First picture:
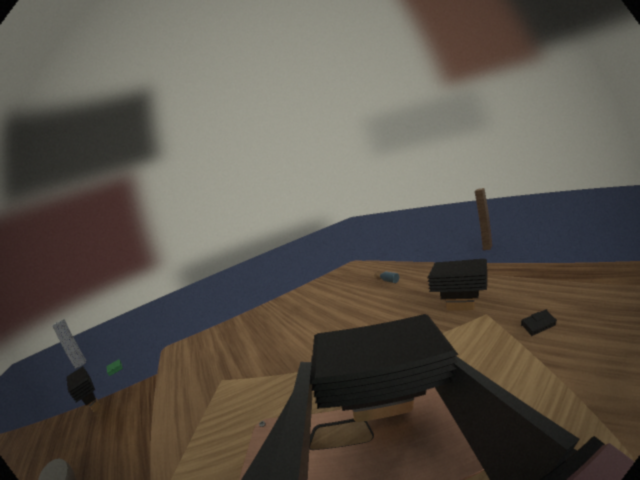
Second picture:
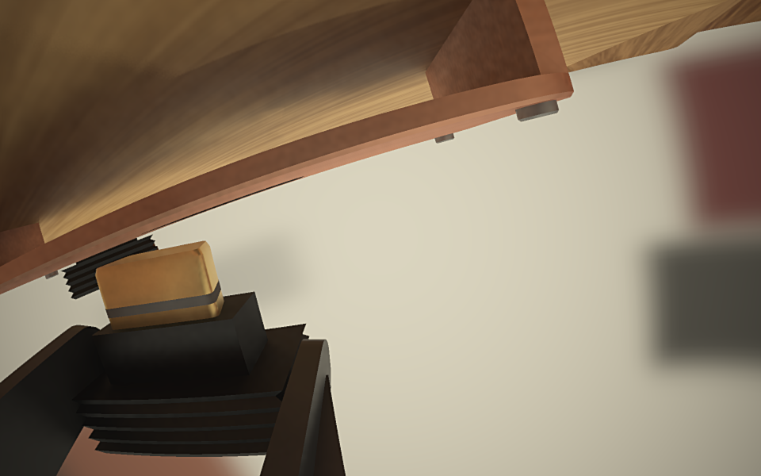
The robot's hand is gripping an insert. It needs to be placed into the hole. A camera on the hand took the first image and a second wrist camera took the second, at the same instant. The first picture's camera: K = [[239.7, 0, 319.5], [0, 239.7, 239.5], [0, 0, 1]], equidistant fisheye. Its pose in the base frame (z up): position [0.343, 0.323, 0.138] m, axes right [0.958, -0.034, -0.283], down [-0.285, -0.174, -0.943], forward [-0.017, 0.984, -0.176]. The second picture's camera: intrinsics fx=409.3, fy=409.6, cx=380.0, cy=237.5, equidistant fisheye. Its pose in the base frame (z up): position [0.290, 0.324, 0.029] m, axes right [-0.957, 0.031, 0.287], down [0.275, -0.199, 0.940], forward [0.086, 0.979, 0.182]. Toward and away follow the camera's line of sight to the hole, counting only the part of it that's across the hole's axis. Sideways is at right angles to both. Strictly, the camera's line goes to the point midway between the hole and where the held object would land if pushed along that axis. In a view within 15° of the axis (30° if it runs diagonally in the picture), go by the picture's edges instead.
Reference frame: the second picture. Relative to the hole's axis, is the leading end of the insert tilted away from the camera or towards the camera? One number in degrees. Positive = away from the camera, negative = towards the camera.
-3
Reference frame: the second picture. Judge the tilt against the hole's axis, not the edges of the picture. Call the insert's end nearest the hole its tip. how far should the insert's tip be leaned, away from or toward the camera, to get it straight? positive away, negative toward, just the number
+3°
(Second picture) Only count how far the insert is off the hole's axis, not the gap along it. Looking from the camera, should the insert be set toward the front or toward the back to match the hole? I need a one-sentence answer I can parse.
It should be set toward the front.
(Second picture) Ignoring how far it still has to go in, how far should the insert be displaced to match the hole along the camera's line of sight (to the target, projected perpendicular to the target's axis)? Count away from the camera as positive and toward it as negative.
-17 mm
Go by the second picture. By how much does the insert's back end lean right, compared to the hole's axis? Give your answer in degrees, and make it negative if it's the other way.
-6
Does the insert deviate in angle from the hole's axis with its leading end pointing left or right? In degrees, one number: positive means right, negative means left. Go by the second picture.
6
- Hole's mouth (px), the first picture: (339, 433)
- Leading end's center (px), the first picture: (382, 408)
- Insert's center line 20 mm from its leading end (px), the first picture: (381, 383)
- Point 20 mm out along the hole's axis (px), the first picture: (329, 412)
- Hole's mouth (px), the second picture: (225, 203)
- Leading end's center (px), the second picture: (154, 253)
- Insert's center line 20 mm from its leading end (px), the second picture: (178, 335)
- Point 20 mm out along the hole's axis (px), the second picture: (260, 299)
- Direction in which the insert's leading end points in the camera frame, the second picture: [-0.17, -0.97, -0.19]
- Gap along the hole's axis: 5 mm
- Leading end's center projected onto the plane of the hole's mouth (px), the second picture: (147, 233)
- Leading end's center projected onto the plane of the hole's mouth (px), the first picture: (383, 413)
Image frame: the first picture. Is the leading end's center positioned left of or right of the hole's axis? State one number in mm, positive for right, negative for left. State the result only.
24
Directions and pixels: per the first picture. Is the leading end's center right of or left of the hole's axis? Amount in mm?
24 mm right
